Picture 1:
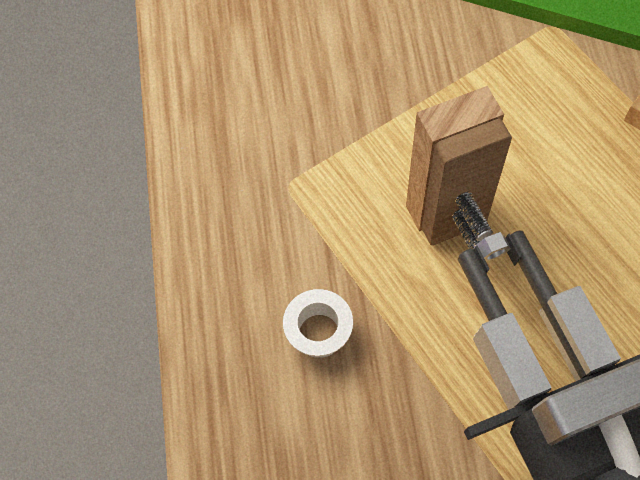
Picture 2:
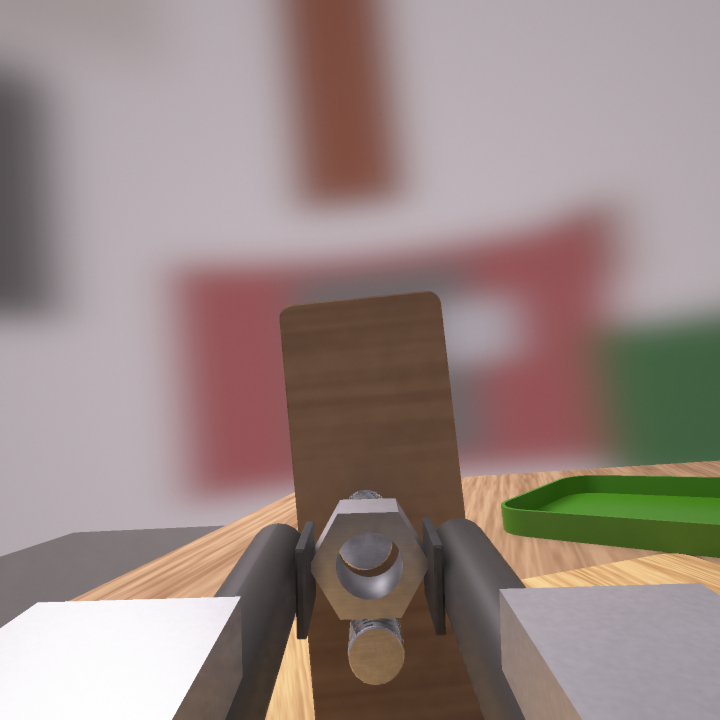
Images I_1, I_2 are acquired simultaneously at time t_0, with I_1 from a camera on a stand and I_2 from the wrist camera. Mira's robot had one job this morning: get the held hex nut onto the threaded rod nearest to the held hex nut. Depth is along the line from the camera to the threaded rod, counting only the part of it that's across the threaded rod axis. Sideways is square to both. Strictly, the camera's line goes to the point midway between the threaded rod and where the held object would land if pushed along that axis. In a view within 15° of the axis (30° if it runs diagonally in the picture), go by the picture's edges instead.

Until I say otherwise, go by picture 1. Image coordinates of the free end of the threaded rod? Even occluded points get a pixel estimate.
(485, 236)
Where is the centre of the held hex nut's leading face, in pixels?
(488, 240)
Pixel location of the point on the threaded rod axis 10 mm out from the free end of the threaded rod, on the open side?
(492, 249)
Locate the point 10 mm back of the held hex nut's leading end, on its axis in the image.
(495, 254)
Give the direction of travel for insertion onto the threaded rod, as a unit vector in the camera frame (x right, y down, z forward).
[-0.39, -0.83, 0.40]
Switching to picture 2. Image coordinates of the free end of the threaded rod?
(365, 542)
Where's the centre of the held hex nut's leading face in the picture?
(369, 546)
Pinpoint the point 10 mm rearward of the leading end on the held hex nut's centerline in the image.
(369, 565)
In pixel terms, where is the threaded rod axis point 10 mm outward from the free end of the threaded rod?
(364, 555)
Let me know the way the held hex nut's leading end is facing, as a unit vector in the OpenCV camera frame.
[0.00, 0.01, 1.00]
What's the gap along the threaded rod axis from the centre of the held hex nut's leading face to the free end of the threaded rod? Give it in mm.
3.7 mm
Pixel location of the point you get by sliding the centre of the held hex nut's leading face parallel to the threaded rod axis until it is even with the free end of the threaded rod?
(369, 541)
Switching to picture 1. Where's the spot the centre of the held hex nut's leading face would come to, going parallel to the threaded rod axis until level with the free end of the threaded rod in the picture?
(486, 235)
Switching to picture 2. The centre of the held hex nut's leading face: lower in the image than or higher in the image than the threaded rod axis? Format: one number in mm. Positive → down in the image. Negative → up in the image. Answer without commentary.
-0.1
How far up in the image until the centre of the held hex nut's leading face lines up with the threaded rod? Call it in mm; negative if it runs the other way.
-0.1
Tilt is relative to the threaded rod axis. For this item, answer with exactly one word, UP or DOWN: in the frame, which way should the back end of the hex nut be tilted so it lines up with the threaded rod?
UP
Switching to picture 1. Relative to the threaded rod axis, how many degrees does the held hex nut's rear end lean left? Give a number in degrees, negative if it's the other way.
2
